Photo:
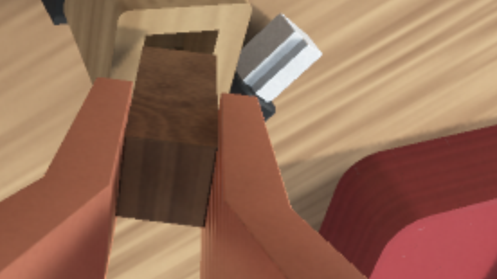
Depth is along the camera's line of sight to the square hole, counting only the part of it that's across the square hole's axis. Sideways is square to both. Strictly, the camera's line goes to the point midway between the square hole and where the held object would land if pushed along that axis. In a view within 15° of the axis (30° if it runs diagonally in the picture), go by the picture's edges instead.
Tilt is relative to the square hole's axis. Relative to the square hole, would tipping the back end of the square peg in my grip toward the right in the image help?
Yes

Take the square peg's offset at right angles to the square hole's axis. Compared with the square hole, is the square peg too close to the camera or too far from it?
Too close

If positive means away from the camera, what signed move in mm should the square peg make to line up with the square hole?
+0.8 mm

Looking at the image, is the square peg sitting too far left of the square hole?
Yes

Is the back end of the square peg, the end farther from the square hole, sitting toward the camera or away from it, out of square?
Toward the camera
